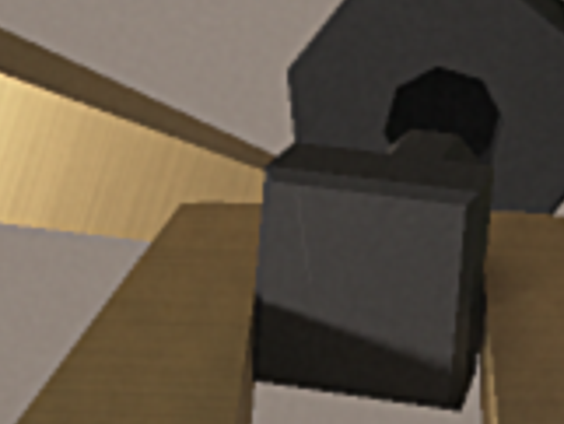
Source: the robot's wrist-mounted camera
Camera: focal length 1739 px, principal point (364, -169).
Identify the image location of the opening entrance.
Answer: (443, 126)
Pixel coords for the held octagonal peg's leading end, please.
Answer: (431, 187)
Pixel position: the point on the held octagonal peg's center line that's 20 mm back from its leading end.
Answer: (400, 231)
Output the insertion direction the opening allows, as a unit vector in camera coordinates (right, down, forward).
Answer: [0.08, -0.01, 1.00]
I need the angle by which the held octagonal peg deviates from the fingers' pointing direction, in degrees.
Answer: 27
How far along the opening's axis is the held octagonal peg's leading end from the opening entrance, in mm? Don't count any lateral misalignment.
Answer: Can't tell exactly from nearly end-on: about 14 to 37 mm. A side view would help.
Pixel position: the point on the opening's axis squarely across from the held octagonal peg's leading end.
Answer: (435, 174)
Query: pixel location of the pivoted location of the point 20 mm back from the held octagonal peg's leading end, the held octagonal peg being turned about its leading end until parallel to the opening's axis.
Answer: (422, 233)
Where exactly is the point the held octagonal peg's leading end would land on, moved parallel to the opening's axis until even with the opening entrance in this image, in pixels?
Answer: (439, 137)
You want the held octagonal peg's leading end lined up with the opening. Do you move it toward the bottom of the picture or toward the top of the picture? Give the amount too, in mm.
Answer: 1.3 mm up
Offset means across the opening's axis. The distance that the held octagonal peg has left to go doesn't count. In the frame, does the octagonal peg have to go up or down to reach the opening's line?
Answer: It has to go up in the frame.
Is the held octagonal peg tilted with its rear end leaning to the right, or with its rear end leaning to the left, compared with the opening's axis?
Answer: Left
